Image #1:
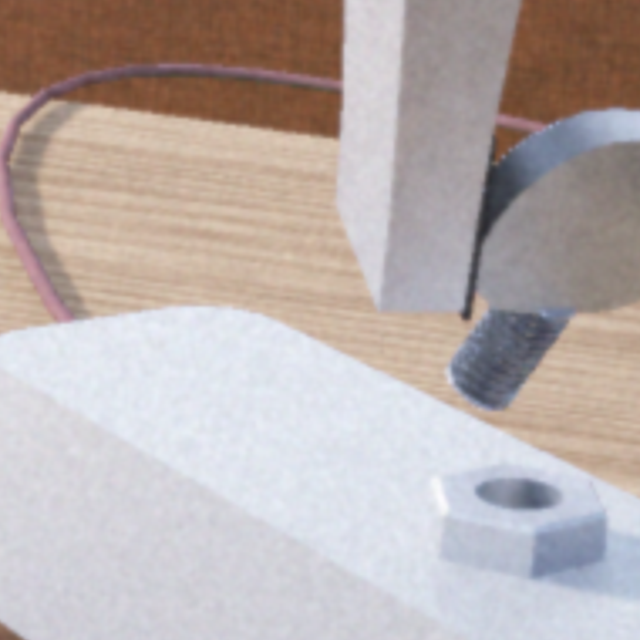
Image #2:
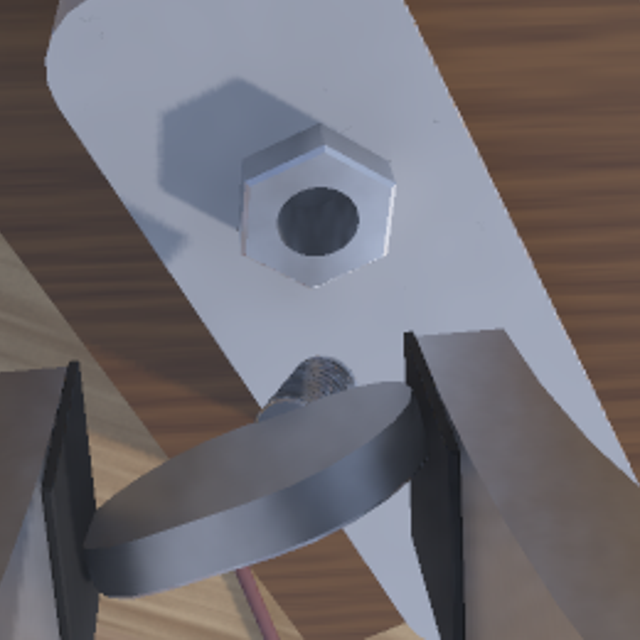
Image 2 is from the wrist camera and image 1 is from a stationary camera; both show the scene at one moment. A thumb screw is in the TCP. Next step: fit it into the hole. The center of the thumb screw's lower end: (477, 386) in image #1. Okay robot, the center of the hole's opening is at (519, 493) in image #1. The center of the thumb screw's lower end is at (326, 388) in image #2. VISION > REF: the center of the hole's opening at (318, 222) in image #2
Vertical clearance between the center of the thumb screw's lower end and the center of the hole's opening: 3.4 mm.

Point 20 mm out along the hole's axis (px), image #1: (541, 233)
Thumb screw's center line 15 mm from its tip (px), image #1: (576, 248)
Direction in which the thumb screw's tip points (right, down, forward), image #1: [-0.54, 0.75, 0.39]
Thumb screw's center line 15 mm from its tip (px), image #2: (270, 462)
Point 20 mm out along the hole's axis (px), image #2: (352, 397)
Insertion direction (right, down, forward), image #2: [-0.06, -0.43, 0.90]
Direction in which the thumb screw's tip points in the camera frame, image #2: [0.32, -0.07, 0.94]
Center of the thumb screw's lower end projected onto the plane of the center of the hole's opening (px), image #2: (321, 360)
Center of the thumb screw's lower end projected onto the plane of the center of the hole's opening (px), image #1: (474, 427)

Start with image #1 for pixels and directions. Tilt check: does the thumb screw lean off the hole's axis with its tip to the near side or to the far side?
Far side

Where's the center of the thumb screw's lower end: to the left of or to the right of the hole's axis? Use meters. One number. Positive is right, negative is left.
-0.004

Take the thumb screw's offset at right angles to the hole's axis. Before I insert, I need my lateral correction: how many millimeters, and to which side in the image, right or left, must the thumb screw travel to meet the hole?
4 mm, right

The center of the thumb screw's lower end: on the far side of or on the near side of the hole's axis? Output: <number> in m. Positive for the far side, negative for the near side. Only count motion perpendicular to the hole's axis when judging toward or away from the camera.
0.014

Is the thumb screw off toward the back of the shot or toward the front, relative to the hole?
Toward the back

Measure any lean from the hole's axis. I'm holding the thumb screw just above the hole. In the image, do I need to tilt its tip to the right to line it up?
Yes

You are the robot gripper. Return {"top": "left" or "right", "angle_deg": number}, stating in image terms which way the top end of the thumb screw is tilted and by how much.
{"top": "right", "angle_deg": 26.6}

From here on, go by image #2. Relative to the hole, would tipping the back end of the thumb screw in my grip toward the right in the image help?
Yes

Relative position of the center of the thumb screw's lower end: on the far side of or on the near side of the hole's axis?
Far side

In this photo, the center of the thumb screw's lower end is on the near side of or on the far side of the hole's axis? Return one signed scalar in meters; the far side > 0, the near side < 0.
0.014
